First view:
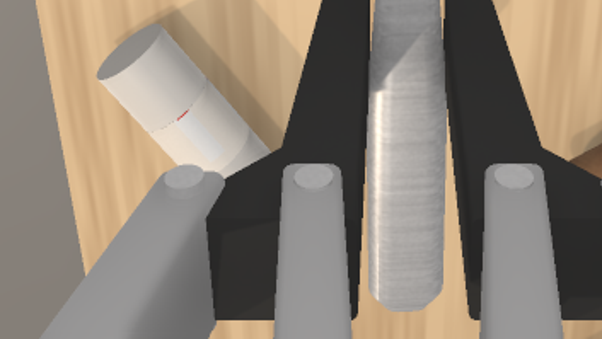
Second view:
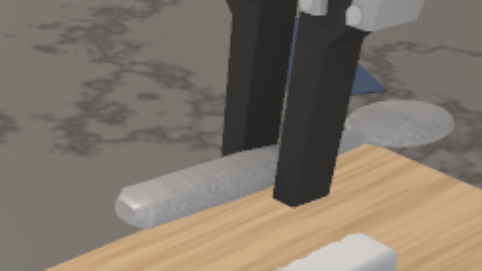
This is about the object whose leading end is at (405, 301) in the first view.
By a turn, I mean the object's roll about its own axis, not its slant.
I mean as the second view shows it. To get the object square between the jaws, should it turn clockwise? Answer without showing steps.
no

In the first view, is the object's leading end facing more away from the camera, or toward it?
away
